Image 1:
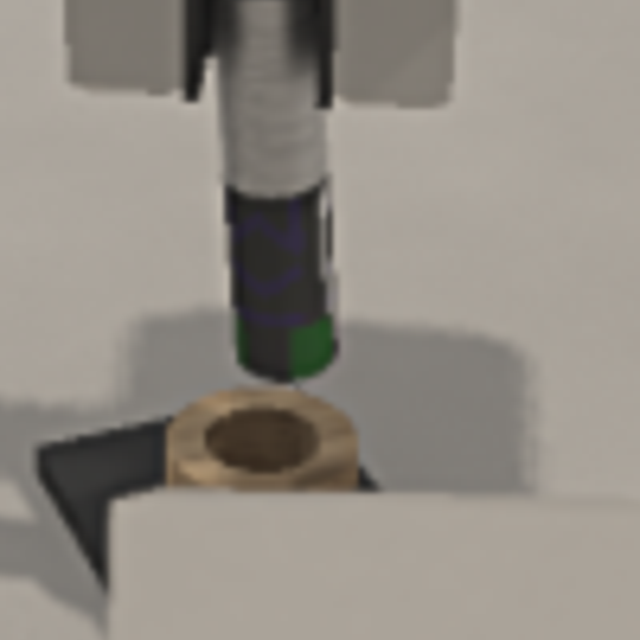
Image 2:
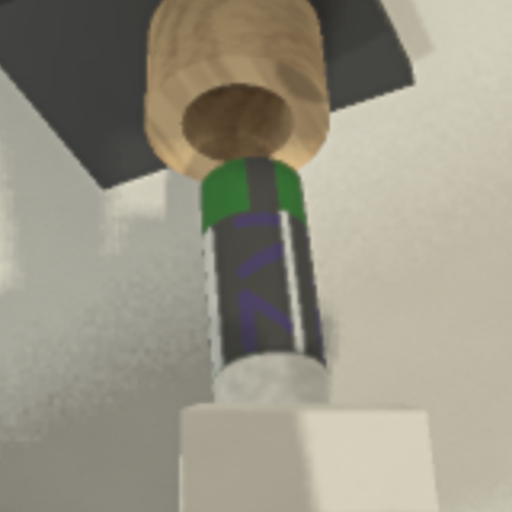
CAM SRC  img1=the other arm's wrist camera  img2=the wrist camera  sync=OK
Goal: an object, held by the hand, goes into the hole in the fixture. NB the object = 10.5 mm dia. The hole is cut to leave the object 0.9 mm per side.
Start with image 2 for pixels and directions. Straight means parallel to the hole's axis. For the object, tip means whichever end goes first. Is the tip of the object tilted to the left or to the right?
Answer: The tip is tilted to the left.
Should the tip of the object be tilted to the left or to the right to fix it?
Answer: The tip should be tilted to the right.
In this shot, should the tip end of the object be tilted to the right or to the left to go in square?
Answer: It should be tilted to the right.
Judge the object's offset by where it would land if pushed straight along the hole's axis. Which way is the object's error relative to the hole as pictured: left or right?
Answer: Right
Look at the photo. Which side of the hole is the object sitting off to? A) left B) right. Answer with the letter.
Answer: B
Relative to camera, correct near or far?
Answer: Far
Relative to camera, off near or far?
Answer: Near
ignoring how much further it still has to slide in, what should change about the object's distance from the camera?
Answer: make it farther
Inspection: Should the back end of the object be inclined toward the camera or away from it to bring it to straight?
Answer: The back end should be inclined 4° toward the camera.
